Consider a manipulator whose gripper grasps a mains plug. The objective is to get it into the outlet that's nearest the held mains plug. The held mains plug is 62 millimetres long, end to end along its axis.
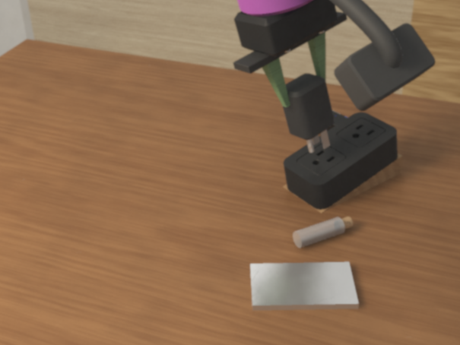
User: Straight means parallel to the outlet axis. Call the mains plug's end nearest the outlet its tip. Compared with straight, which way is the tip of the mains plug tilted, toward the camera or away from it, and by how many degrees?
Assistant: Toward the camera, 9°
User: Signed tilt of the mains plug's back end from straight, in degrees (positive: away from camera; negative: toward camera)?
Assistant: +9°
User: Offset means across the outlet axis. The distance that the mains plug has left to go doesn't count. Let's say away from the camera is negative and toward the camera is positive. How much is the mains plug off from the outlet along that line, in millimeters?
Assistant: +4.6 mm
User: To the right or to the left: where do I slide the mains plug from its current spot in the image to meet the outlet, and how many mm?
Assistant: To the right, 2.2 mm
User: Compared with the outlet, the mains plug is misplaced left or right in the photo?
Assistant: Left
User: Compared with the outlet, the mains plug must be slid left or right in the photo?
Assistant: Right
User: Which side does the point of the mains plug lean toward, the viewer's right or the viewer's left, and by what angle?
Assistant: The viewer's right, 6°
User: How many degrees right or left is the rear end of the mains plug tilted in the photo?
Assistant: 6° left.
